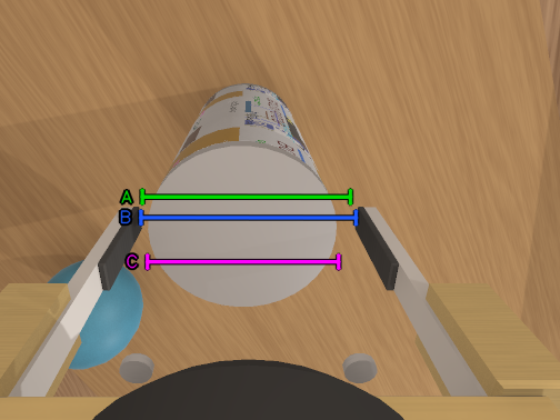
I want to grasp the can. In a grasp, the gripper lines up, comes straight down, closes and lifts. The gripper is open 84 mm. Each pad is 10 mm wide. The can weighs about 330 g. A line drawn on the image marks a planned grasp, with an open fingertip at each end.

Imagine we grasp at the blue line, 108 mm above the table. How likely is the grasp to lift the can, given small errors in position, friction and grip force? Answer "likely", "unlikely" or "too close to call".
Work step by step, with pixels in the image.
Open fingertips: (141, 217) and (356, 217)
Way in: clear.
The fingers overlap it by 14 mm from their tips.
Width at the pads: 65 mm
Once gripped, the pads press on it head-on.
Weight: about 330 g
Center of mass: (244, 167), 2 mm horizontally from the middle of where it's gripped
The pads can hold that.
Answer: likely
